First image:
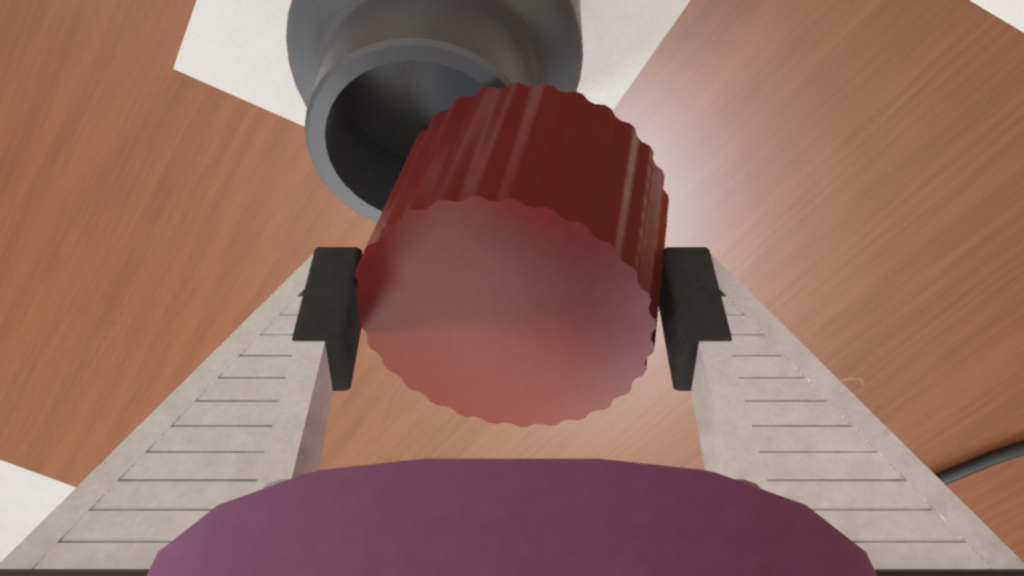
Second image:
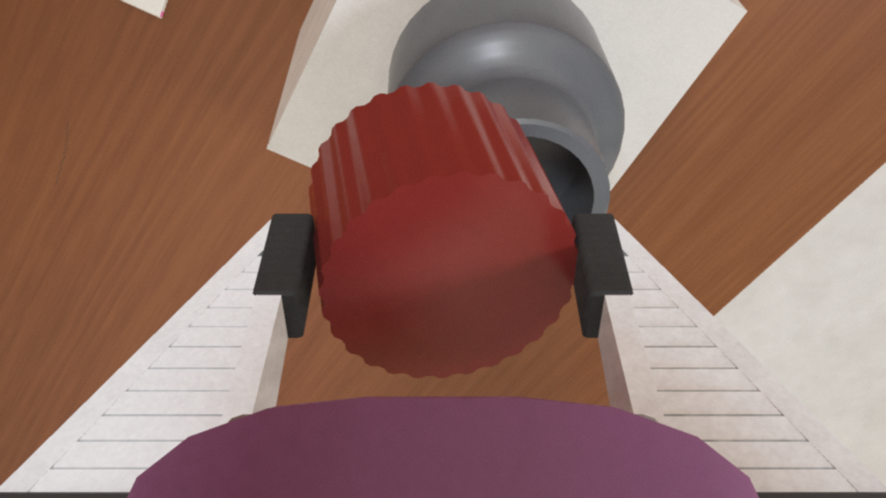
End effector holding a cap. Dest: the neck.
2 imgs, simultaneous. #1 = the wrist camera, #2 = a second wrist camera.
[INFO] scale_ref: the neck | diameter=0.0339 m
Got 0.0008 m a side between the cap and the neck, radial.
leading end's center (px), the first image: (534, 201)
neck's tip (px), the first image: (420, 145)
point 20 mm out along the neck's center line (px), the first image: (405, 231)
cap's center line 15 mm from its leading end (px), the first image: (517, 265)
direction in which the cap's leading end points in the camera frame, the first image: [0.18, -0.64, 0.75]
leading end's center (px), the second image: (423, 186)
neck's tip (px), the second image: (517, 203)
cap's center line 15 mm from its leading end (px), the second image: (438, 237)
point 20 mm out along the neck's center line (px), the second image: (528, 271)
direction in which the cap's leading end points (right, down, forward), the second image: [-0.18, -0.60, 0.78]
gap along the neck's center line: 4.2 mm
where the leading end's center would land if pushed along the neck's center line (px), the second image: (423, 173)
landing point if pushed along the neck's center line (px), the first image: (535, 184)

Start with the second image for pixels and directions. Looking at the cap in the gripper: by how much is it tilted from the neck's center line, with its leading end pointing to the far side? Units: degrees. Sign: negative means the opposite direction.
-2

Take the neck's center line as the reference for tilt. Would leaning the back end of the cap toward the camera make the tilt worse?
No

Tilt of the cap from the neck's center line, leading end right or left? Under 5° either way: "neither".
left

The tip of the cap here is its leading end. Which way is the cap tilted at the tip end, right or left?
Left

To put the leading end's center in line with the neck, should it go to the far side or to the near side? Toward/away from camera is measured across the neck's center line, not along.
far side

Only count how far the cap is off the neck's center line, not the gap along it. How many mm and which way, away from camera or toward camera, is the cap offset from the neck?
8.3 mm toward the camera.

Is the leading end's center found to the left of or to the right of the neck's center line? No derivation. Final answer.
left

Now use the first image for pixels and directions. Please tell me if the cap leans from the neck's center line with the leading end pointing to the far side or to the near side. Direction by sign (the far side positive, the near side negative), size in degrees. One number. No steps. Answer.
0
